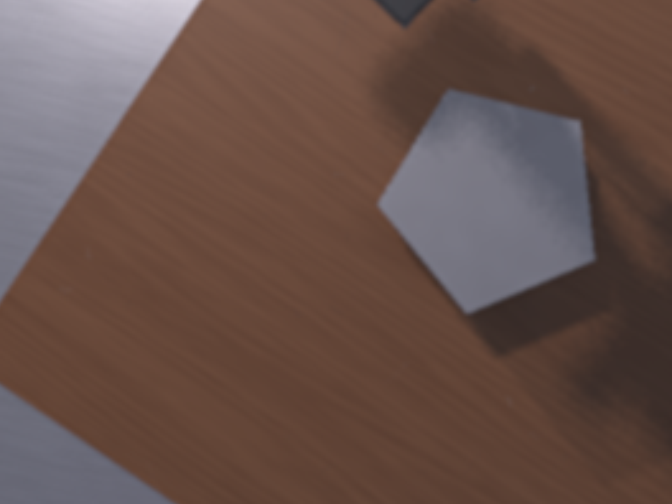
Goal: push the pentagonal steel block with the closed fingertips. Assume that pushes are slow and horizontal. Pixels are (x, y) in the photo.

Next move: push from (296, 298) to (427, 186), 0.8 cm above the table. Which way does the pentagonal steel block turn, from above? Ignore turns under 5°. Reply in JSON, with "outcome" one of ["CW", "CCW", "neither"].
{"outcome": "CW"}
